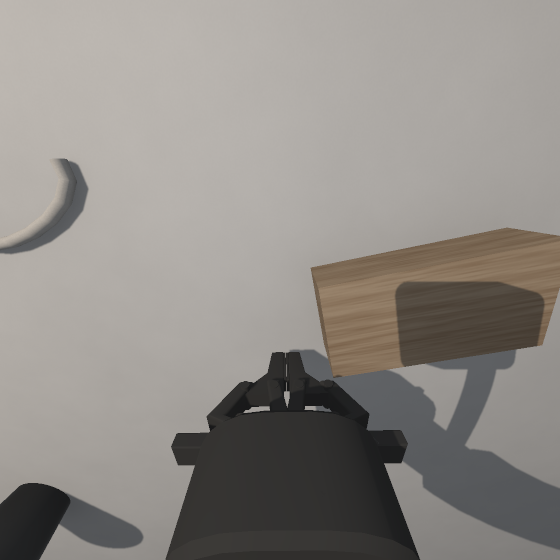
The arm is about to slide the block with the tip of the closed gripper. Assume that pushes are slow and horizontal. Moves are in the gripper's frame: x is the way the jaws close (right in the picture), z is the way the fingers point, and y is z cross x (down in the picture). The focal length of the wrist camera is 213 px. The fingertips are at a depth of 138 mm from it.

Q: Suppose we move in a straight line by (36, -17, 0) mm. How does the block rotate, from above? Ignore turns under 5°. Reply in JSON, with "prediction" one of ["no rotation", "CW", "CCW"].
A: {"prediction": "no rotation"}
